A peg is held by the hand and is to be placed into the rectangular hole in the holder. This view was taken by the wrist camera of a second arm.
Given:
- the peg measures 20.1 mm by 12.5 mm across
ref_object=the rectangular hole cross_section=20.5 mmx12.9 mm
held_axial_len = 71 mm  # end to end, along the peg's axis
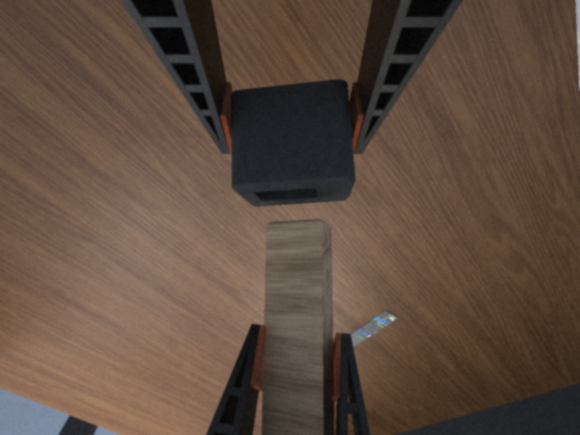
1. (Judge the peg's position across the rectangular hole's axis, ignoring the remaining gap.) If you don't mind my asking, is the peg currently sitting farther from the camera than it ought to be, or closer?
farther

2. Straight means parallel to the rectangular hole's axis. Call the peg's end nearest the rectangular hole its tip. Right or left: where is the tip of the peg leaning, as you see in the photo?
right

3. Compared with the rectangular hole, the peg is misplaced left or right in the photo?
Right

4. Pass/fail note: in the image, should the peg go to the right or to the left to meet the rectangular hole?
To the left
